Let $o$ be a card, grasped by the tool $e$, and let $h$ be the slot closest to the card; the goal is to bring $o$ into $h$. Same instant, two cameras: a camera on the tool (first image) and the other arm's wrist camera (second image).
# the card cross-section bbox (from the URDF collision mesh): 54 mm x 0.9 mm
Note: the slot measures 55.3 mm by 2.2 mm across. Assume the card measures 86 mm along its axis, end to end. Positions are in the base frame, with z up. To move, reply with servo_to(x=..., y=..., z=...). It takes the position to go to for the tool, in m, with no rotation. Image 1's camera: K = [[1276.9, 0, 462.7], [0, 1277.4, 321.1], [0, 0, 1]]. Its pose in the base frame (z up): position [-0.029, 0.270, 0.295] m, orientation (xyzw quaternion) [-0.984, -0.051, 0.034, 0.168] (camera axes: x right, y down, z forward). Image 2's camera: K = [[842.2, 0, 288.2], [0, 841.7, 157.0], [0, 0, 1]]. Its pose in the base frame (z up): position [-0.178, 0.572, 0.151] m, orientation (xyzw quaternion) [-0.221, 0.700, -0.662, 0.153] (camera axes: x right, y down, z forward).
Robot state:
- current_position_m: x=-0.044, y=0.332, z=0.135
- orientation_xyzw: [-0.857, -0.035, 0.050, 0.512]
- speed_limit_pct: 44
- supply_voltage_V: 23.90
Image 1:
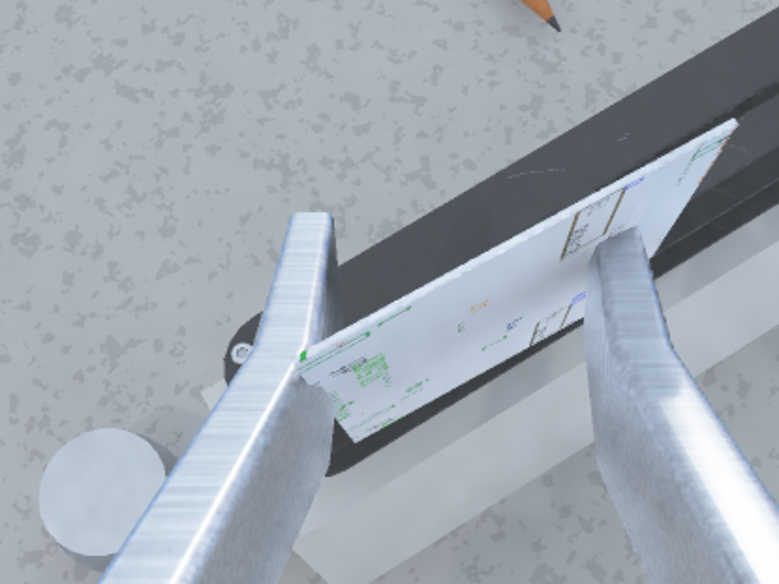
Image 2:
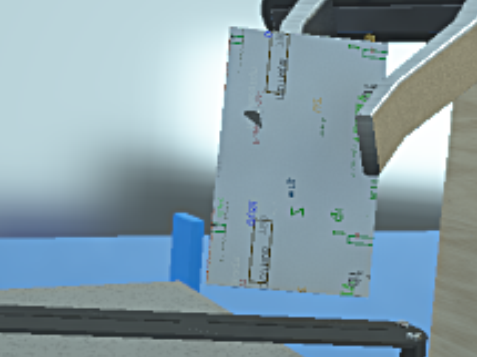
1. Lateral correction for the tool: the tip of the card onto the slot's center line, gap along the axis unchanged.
servo_to(x=-0.057, y=0.346, z=0.135)

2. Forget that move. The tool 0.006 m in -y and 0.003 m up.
servo_to(x=-0.044, y=0.326, z=0.138)
